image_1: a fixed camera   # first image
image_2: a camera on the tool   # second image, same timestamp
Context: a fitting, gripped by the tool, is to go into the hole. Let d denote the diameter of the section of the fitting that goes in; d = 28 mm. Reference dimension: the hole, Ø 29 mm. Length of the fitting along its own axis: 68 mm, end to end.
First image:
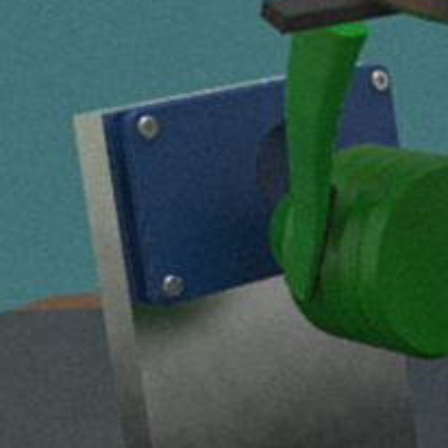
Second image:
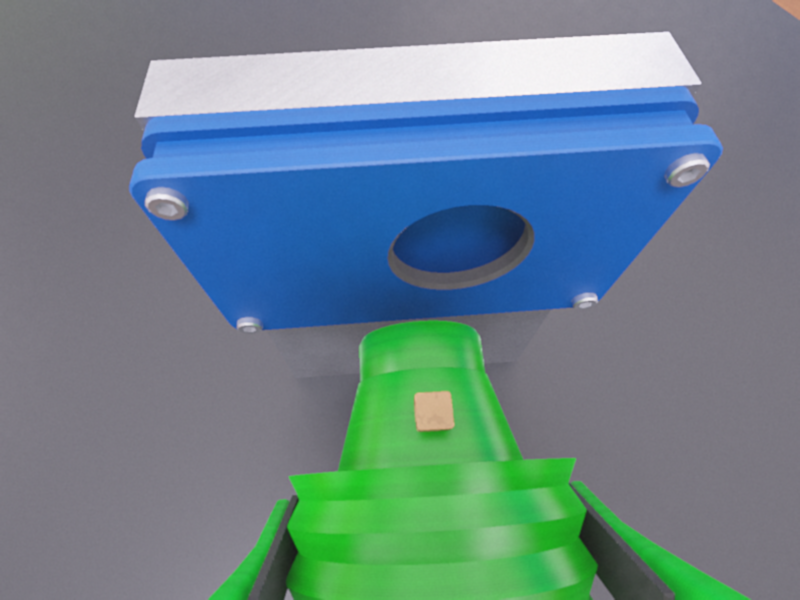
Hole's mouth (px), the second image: (460, 253)
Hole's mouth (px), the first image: (297, 168)
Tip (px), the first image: (304, 230)
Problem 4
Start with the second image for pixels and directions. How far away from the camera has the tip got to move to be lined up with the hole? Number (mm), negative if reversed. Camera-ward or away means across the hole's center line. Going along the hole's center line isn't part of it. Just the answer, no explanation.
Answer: -15.9
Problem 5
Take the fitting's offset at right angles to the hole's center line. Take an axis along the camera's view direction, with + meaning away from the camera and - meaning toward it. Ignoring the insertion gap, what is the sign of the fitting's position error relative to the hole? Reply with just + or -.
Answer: +
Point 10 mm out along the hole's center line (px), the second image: (467, 294)
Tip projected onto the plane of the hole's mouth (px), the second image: (414, 295)
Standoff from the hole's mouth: 11.7 mm
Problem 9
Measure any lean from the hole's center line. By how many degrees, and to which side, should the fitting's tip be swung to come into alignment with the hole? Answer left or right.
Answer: 2 degrees, left
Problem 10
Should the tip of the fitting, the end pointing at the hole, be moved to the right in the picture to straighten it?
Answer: No
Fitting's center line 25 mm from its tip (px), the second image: (428, 452)
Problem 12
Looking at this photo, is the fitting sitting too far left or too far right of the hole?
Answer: It's sitting too far left.
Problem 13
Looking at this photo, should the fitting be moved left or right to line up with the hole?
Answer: It should be moved right.
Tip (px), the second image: (419, 339)
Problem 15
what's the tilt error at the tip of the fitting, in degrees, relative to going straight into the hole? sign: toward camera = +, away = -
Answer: +6°
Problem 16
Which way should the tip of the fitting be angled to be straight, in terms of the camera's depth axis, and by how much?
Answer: Away from the camera, 6°
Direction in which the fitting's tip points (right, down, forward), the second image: [-0.06, -0.92, 0.38]
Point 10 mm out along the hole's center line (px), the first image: (317, 167)
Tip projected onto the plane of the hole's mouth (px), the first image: (281, 229)
